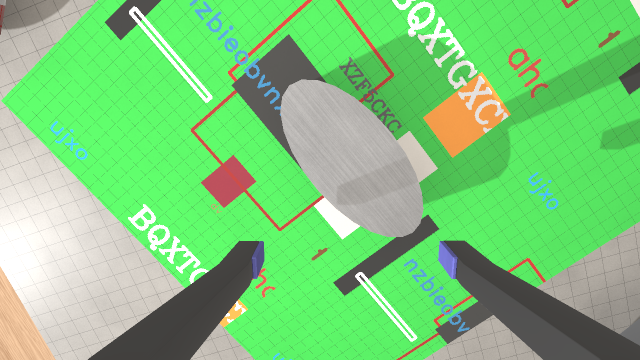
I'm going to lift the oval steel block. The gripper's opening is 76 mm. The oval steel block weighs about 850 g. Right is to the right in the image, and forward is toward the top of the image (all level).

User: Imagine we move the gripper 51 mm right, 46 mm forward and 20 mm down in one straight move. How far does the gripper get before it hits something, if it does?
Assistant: All the way

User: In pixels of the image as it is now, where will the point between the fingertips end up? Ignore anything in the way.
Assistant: (461, 139)
